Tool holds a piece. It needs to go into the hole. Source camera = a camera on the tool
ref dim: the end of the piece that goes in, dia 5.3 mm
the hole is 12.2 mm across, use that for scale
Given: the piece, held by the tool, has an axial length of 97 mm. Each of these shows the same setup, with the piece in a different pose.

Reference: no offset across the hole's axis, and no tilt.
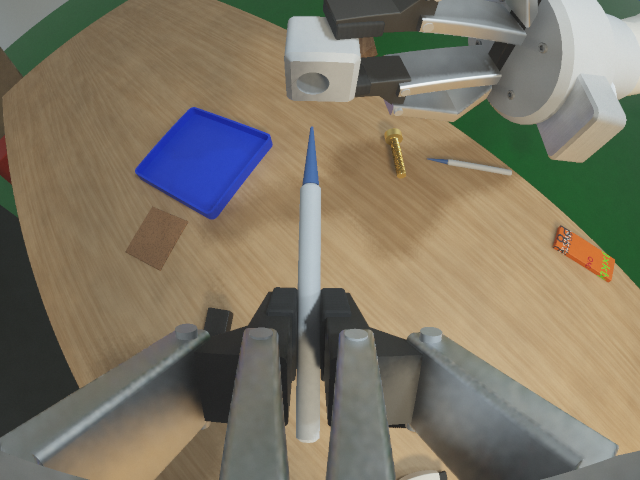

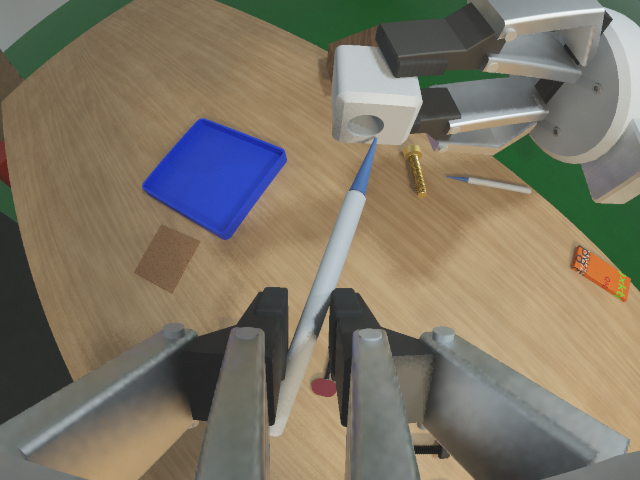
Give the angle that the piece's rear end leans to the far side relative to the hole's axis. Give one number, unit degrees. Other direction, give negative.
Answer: -4
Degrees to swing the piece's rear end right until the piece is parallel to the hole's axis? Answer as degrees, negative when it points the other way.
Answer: 19
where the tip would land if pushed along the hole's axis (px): (375, 135)
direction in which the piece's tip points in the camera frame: [0.33, -0.89, 0.30]

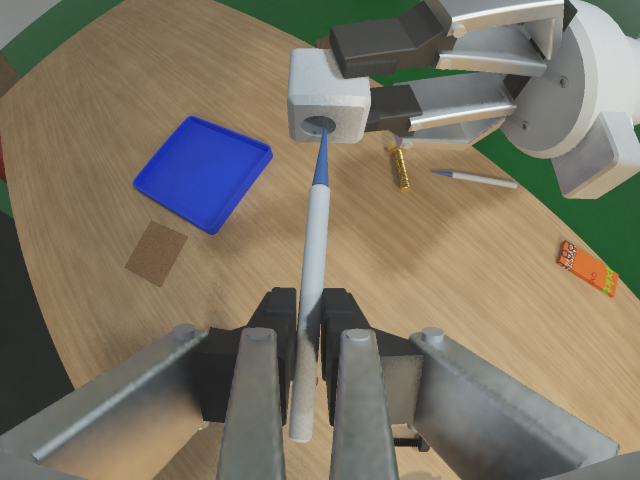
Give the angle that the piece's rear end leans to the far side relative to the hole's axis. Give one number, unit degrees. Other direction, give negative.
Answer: -2
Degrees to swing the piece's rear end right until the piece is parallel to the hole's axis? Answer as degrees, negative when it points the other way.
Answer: 4
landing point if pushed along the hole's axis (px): (324, 127)
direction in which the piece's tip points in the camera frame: [0.07, -0.94, 0.32]

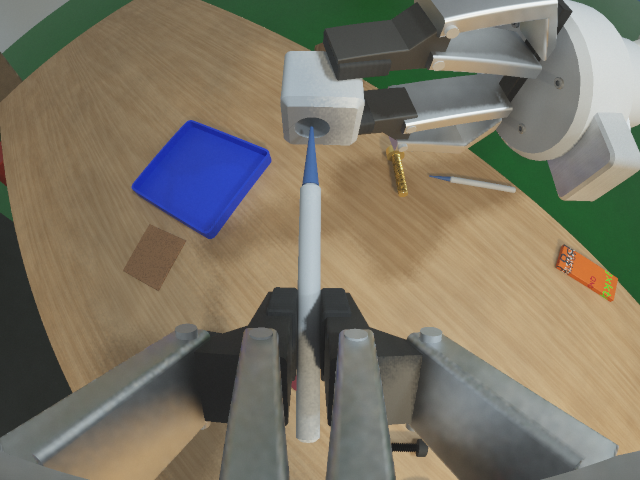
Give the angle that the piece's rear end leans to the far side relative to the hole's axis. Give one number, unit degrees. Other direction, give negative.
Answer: 0
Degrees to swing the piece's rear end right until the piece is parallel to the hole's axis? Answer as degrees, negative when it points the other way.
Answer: 0
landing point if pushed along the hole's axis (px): (311, 127)
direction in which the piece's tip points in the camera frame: [0.00, -0.95, 0.31]

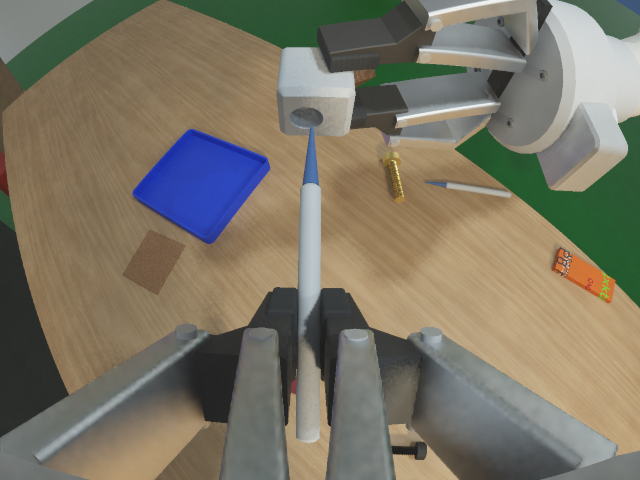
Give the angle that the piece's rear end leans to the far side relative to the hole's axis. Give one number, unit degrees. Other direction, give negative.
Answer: 3
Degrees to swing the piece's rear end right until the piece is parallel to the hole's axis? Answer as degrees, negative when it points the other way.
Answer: 0
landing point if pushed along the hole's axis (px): (312, 111)
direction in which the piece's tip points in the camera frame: [0.01, -0.95, 0.31]

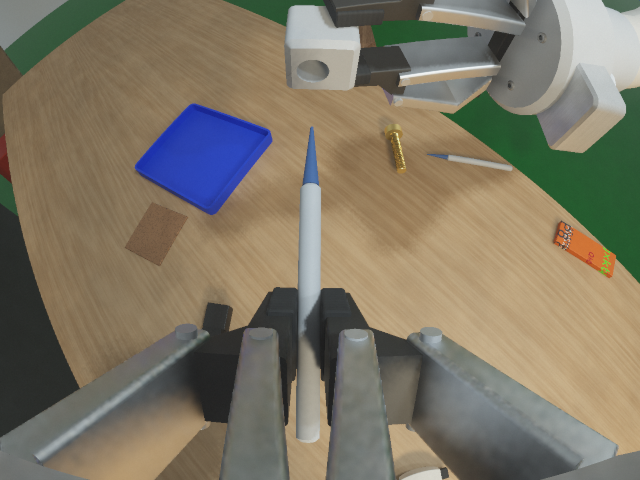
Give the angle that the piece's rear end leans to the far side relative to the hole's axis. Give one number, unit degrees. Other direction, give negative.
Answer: 0
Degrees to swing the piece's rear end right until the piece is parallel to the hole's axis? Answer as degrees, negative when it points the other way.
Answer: 0
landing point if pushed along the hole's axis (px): (313, 76)
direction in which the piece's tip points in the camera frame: [0.01, -0.95, 0.31]

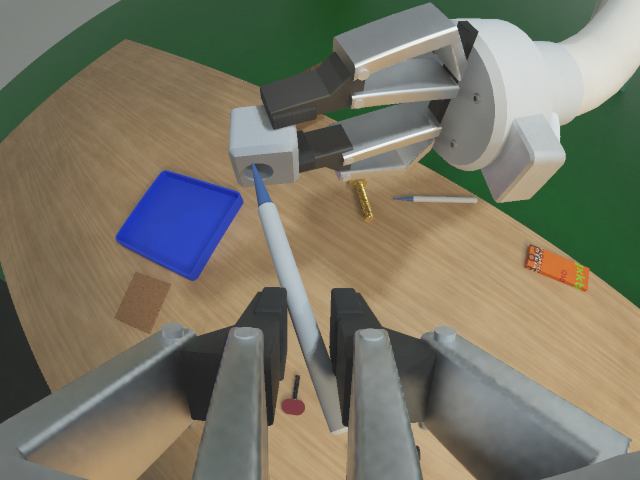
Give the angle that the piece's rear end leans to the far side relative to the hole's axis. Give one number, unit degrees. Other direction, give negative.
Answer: -12
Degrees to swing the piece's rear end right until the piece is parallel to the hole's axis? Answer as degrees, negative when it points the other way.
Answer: -11
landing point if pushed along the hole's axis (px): (252, 159)
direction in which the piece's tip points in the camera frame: [-0.32, -0.78, 0.53]

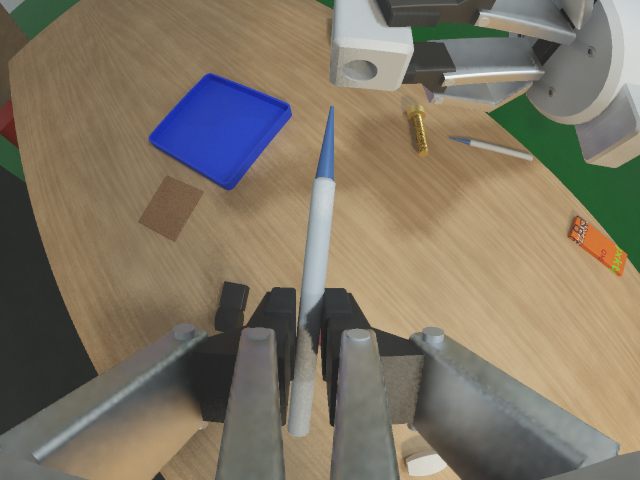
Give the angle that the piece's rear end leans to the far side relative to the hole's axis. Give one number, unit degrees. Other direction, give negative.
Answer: 8
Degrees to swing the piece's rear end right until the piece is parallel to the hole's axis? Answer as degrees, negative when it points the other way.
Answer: 4
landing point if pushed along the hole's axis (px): (334, 53)
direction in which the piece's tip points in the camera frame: [0.10, -0.99, 0.06]
